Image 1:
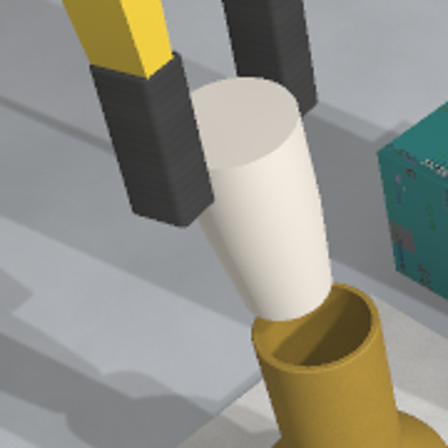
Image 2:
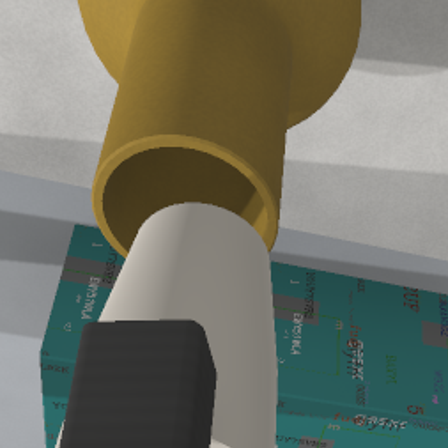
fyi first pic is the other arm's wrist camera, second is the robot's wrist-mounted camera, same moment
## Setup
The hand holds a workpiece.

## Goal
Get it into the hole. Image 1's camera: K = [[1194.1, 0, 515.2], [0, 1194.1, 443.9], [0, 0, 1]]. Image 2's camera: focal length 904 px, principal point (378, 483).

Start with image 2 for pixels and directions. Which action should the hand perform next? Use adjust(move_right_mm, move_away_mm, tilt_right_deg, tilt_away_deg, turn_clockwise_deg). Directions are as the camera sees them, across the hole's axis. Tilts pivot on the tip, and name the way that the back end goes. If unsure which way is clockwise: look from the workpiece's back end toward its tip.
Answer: adjust(-3.3, 2.5, 1, 4, 0)
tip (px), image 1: (286, 286)
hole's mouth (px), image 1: (315, 324)
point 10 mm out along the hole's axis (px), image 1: (307, 291)
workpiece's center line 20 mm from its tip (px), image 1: (262, 216)
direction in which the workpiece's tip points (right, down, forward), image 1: [0.08, 0.58, 0.81]
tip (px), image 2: (202, 260)
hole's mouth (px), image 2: (186, 217)
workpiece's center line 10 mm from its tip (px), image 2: (194, 306)
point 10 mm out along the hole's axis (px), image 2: (178, 262)
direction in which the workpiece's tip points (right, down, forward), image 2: [-0.01, -0.78, 0.62]
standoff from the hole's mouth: 11 mm
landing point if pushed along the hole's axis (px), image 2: (210, 209)
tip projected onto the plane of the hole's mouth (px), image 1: (296, 324)
